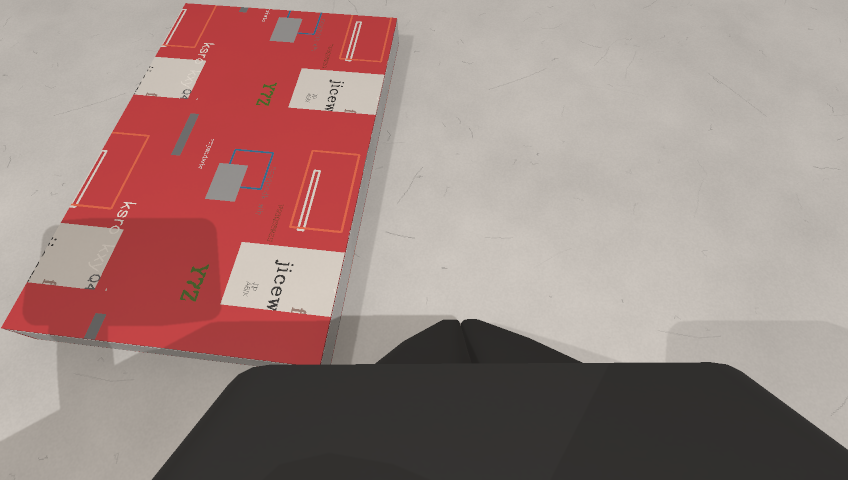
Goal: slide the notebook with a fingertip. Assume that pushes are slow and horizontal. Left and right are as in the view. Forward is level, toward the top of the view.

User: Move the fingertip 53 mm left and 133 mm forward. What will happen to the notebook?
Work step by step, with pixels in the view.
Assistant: The push goes from [460, 344] to [331, 48].
In the view, it goes mostly up.
The center of mass is at [243, 154].
The push's line passes right of the center of mass.
Pushing up, right of the center of mass, turns it counterclockwise.
Answer: It slides, and turns counterclockwise by about 15° (seen from above).
